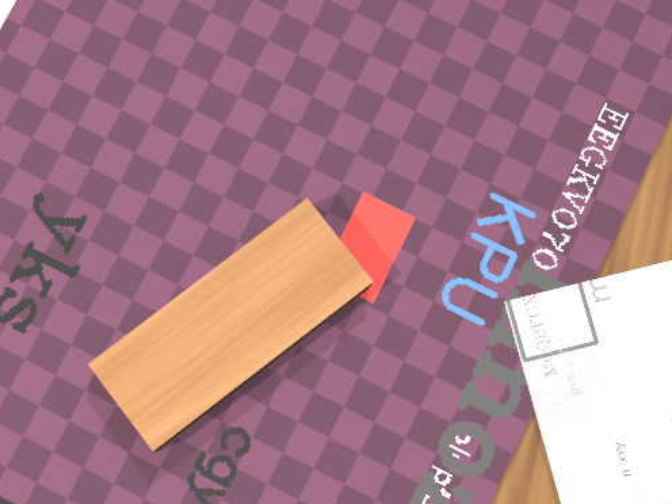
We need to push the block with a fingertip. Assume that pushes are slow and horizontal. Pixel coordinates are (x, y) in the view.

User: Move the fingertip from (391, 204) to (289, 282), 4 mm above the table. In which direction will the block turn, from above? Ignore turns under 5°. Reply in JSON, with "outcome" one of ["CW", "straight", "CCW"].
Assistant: {"outcome": "straight"}
